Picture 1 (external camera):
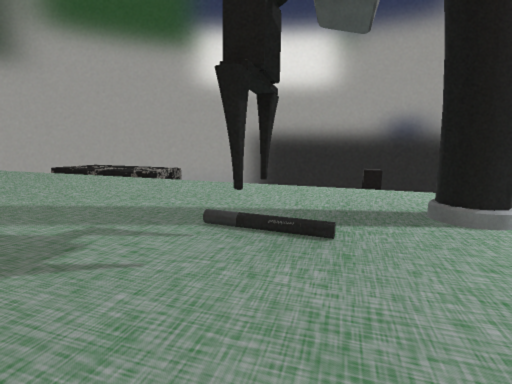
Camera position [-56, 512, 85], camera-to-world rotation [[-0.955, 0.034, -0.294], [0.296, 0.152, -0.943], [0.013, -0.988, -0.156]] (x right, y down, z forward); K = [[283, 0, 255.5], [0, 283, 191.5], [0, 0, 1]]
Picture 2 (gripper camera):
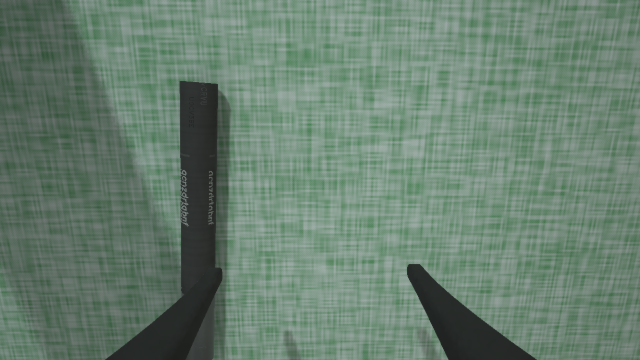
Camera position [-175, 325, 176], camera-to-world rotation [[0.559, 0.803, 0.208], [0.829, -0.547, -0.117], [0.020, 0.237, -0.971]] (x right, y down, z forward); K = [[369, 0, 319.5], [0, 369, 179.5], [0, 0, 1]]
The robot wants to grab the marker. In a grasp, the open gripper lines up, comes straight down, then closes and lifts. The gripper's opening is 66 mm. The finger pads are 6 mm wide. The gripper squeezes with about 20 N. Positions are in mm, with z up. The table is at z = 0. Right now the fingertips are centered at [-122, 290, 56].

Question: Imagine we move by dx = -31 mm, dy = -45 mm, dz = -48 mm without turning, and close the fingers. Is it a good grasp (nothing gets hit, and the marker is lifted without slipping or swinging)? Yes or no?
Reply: Yes

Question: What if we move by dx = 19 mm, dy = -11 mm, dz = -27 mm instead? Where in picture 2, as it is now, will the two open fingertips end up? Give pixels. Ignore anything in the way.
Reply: [244, 289] and [393, 286]

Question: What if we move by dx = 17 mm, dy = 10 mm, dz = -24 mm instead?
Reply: [279, 264] and [434, 261]
